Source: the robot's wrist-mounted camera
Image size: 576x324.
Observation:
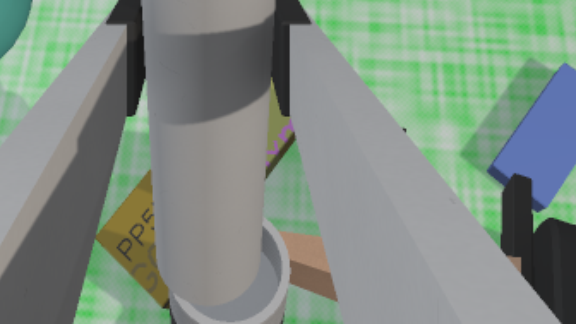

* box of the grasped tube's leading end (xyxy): [156, 205, 260, 305]
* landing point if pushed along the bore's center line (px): (208, 255)
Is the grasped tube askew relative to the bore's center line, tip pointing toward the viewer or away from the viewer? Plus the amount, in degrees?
6° toward
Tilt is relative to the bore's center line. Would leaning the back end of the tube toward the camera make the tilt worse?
No
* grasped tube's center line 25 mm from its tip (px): (208, 190)
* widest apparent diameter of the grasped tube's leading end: 104 px
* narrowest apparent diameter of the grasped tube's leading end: 100 px
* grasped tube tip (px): (208, 252)
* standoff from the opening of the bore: 1.6 mm
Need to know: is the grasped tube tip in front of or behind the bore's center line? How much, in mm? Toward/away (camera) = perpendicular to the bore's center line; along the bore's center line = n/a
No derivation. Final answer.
1.9 mm behind
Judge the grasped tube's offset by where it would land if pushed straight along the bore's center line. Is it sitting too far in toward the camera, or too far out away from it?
Too far out away from it
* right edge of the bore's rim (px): (281, 266)
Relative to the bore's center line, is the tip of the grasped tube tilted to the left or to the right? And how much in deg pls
1° right
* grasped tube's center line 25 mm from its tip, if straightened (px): (209, 201)
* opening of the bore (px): (228, 264)
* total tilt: 6°
